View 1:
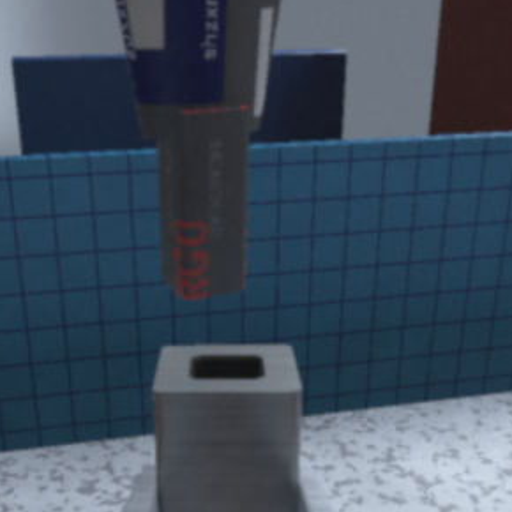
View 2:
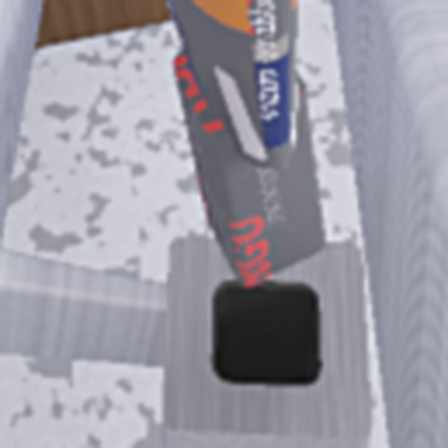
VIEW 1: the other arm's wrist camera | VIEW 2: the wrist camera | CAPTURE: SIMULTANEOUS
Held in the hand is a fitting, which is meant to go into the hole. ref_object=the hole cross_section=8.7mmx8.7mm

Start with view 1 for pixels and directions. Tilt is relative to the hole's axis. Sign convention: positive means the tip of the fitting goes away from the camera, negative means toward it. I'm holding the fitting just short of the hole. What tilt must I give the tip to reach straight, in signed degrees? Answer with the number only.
-8
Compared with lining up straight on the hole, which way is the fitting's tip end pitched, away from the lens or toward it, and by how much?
Away from the lens, 8°
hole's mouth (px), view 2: [266, 331]
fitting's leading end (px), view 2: [265, 229]
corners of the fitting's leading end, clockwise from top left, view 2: [204, 212], [286, 173], [329, 247], [243, 289]
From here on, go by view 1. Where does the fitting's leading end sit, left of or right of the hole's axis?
left
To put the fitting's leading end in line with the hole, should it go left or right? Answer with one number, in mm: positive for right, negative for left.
3
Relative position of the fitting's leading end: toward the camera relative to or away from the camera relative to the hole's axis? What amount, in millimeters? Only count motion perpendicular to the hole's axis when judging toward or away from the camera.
0 mm
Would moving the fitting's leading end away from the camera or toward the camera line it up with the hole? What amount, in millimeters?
0 mm
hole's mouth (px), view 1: [226, 366]
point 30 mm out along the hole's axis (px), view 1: [225, 120]
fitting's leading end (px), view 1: [203, 284]
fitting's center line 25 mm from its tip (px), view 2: [232, 42]
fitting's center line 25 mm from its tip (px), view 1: [201, 66]
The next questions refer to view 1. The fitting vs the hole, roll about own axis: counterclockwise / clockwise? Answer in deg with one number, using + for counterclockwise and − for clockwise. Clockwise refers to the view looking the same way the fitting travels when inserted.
26
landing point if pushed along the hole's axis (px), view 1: [204, 368]
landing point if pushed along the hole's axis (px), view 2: [260, 300]
